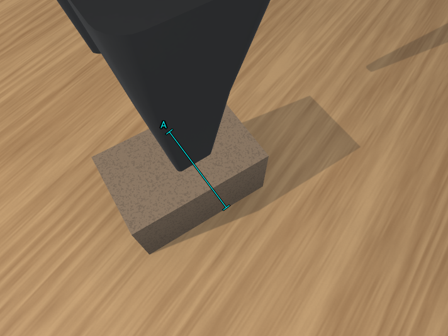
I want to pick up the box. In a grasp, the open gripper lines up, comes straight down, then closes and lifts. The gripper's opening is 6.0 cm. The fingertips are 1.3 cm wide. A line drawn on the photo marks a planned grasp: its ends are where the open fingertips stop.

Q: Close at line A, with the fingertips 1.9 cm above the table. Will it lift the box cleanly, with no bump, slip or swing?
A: Yes
